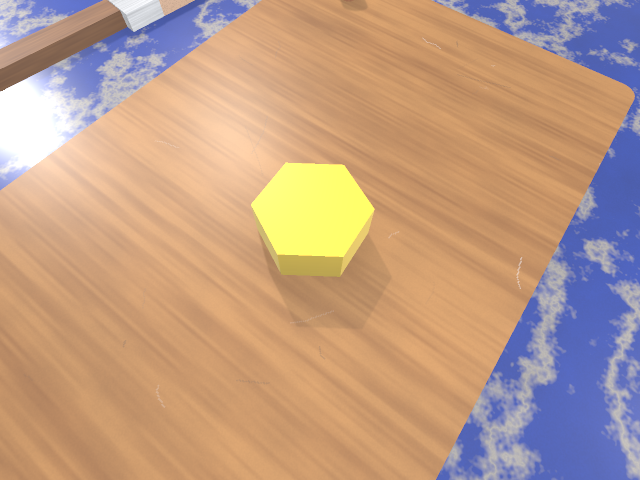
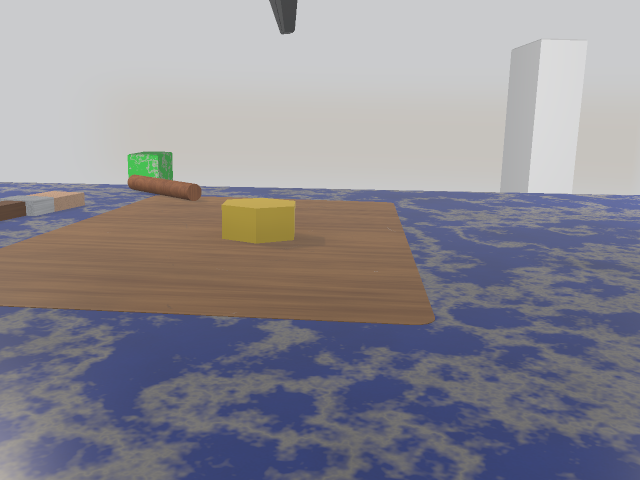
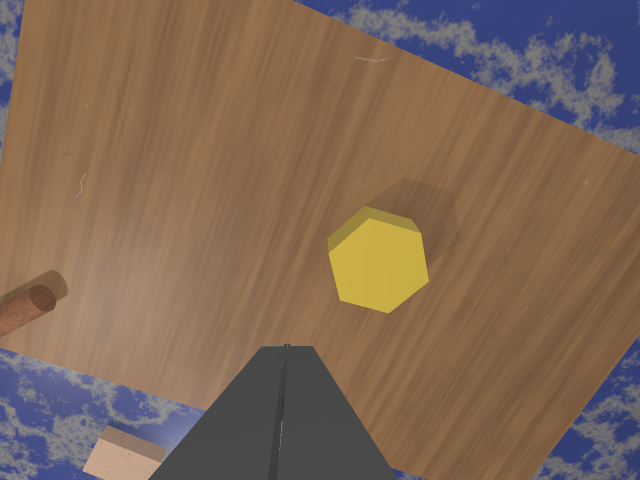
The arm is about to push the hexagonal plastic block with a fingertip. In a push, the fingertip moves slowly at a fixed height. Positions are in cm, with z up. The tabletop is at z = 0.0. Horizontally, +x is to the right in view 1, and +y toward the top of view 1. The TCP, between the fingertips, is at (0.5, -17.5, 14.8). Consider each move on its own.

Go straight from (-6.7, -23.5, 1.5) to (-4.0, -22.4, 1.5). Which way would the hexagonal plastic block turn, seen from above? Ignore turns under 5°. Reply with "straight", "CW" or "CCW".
CCW

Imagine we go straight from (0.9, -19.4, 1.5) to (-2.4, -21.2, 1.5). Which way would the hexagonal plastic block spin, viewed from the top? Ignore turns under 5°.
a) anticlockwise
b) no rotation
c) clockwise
c

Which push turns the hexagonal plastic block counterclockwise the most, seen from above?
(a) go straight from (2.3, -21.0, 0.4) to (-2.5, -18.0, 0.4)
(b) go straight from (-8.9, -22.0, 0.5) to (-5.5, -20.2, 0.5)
(a)

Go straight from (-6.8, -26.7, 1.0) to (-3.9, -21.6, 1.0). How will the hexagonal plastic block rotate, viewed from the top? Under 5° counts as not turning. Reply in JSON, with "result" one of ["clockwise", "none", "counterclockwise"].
{"result": "none"}
